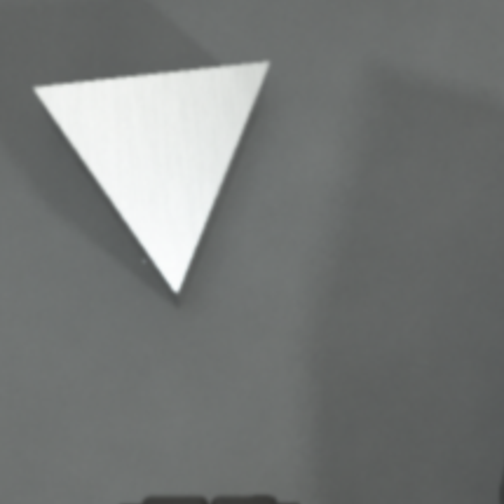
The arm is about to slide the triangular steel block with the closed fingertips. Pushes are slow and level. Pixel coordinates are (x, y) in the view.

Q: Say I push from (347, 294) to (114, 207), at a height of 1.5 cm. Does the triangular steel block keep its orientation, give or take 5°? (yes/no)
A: no

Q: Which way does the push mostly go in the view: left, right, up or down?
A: left
